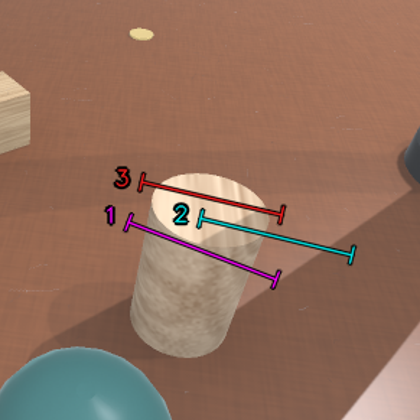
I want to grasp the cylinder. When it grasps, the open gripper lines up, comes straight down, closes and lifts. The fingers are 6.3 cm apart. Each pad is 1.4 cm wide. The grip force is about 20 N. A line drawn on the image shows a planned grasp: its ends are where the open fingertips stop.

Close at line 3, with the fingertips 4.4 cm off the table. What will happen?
The fingers miss it, and close on air.
